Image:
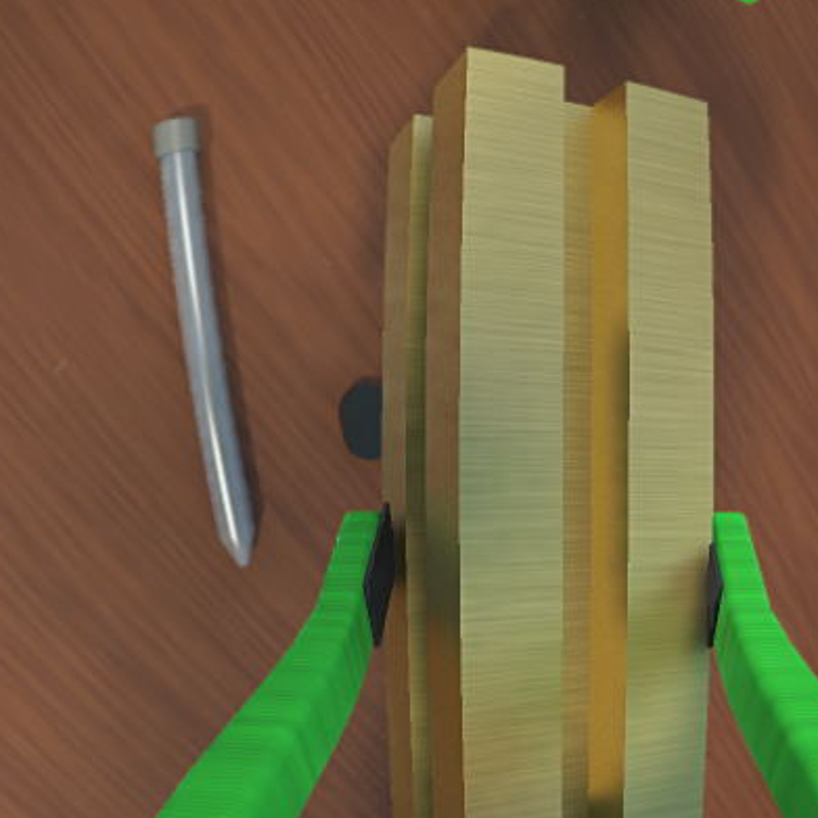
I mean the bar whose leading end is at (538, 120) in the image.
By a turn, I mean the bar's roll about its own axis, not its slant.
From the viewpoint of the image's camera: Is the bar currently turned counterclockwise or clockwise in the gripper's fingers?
clockwise
